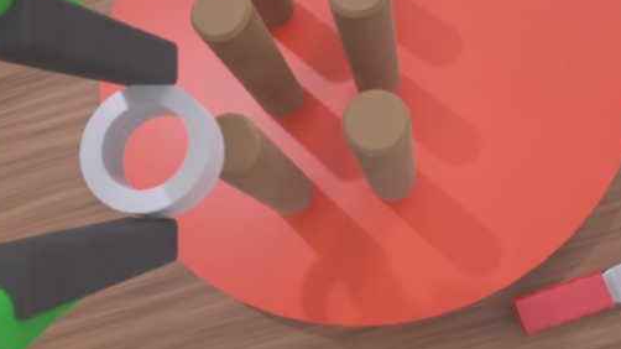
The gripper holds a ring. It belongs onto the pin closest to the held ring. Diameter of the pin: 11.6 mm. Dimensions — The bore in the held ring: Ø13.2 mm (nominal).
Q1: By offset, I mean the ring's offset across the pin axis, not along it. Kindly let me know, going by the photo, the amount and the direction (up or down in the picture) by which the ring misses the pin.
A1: Down, 3.5 mm

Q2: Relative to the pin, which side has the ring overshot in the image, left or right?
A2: Left
